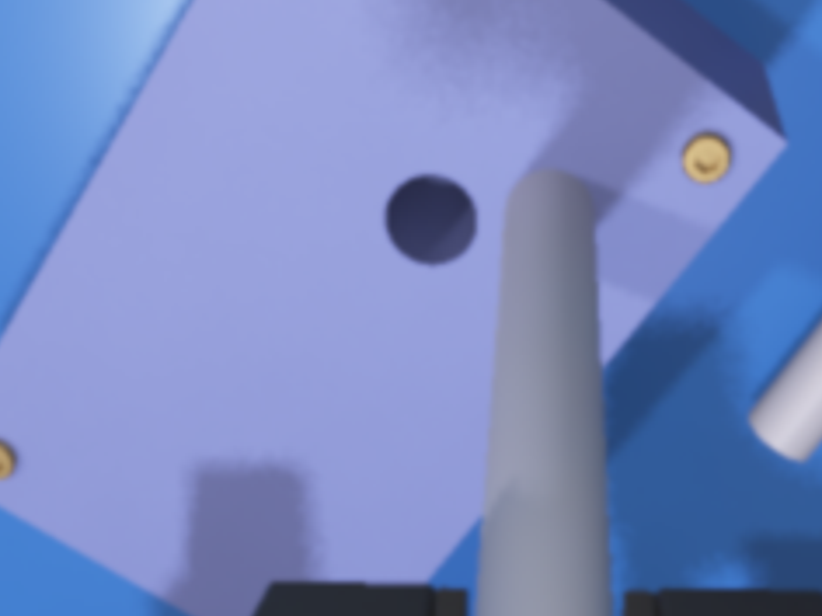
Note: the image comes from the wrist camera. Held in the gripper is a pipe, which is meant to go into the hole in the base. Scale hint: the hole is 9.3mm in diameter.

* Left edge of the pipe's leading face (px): (504, 208)
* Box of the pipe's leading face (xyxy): [503, 169, 594, 257]
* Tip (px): (549, 214)
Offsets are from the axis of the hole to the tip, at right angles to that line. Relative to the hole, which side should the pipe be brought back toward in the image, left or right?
Left
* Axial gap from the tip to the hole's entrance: 0.2 mm
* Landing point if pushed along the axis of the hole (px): (549, 213)
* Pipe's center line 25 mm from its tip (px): (547, 322)
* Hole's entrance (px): (431, 220)
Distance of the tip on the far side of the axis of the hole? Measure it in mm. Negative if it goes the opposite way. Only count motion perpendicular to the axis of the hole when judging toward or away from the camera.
-2.2
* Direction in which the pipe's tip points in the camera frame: [0.03, -0.61, 0.79]
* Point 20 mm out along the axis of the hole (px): (415, 303)
